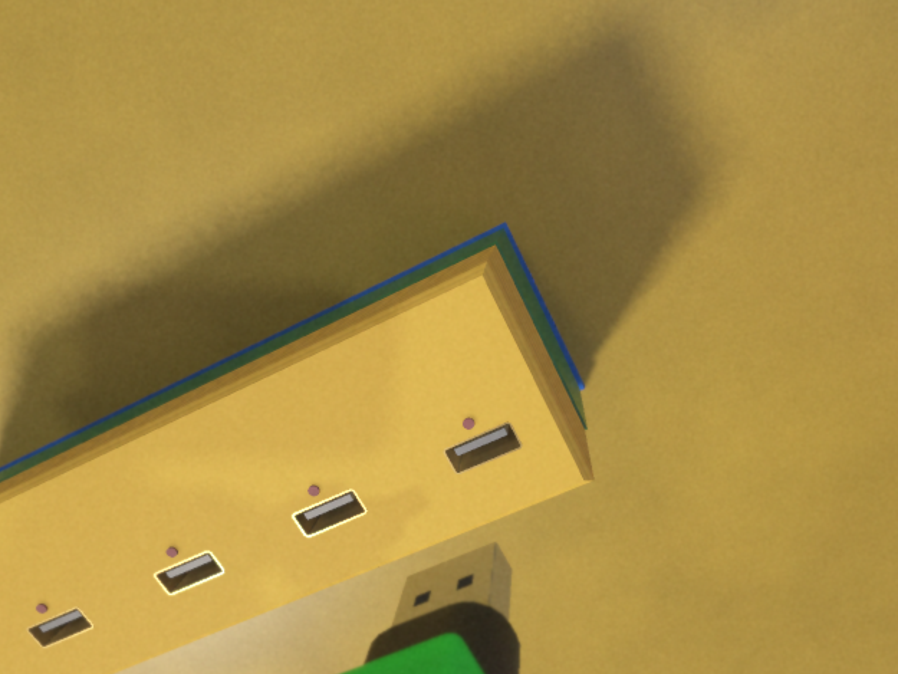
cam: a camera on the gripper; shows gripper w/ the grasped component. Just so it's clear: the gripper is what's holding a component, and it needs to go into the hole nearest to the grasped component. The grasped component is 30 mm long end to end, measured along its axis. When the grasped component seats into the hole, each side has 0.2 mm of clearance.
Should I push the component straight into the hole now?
Yes. It's lined up and straight, so push it straight in.

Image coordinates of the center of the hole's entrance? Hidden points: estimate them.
x=482, y=448

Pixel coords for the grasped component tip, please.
x=459, y=572

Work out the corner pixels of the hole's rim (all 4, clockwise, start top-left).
x=444, y=450, x=508, y=422, x=521, y=446, x=457, y=473

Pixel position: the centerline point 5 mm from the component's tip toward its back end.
x=453, y=601

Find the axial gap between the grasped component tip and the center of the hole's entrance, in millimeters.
32.7 mm

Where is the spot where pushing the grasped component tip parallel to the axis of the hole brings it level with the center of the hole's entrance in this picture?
x=482, y=448
